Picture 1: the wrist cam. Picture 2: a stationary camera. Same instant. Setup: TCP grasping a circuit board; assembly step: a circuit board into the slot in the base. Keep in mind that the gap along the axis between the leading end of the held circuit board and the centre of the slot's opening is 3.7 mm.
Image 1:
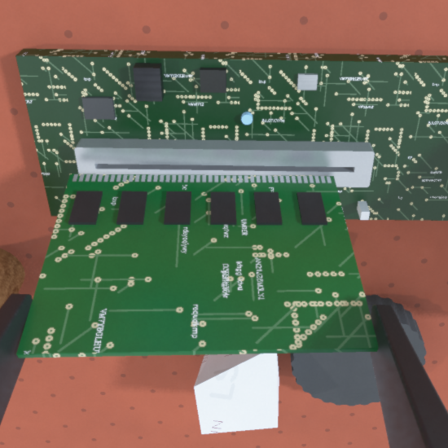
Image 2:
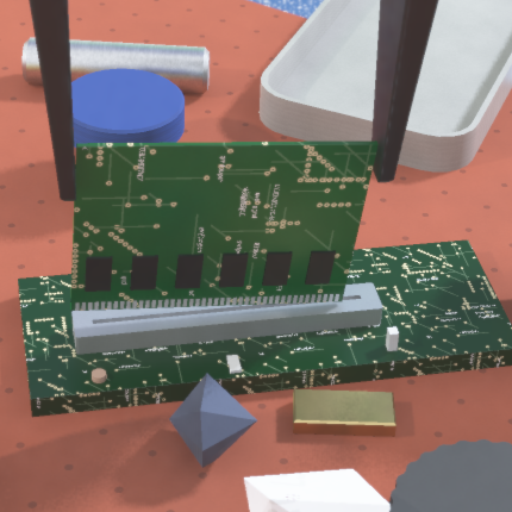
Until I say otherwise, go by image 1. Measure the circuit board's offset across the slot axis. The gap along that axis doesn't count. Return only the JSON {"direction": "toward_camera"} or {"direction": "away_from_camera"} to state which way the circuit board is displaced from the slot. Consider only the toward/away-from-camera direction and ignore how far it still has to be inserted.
{"direction": "away_from_camera"}

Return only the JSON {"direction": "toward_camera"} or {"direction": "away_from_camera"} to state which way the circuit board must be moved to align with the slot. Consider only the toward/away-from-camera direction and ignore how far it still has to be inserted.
{"direction": "toward_camera"}
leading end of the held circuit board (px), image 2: x=209, y=304
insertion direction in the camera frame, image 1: [-0.01, -0.56, 0.83]
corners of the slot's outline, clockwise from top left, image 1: x=100, y=163, x=349, y=167, x=348, y=172, x=100, y=168

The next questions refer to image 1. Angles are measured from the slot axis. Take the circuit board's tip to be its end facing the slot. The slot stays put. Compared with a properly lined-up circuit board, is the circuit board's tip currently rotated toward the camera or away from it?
The tip is rotated 9° toward the camera.

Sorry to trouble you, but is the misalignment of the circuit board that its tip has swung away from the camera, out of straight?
No
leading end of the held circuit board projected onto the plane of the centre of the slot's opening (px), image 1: x=205, y=171
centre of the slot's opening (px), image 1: x=225, y=167
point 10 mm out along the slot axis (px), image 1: x=224, y=182
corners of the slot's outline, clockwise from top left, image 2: x=97, y=319, x=354, y=295, x=356, y=299, x=98, y=323
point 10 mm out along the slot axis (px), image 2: x=230, y=284

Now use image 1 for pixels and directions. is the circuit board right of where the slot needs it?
no

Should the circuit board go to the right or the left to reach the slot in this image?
The right

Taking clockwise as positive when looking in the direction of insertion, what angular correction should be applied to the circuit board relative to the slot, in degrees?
-2°

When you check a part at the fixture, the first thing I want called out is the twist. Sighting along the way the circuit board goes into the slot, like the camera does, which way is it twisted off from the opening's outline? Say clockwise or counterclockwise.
clockwise
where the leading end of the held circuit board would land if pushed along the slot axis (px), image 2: x=208, y=313
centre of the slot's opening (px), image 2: x=229, y=309
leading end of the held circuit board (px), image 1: x=204, y=176
